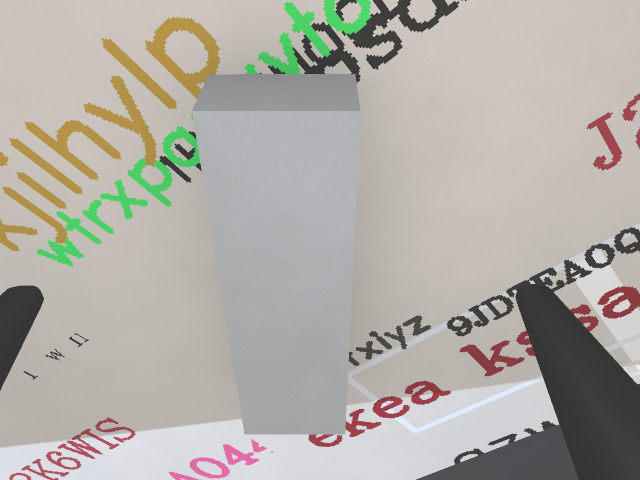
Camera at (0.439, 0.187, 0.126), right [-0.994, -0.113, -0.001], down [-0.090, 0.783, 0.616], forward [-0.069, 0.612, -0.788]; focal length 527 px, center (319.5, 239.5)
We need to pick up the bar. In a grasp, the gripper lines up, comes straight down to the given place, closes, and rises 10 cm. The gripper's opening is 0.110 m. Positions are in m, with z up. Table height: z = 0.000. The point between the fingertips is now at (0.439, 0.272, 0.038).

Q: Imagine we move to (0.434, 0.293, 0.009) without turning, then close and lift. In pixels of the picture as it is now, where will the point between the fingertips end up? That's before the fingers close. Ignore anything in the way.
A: (297, 278)

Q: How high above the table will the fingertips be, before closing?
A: 0.009 m

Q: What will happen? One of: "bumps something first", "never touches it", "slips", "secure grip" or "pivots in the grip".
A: secure grip

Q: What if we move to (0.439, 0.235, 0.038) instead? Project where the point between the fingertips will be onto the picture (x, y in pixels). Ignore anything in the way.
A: (291, 151)
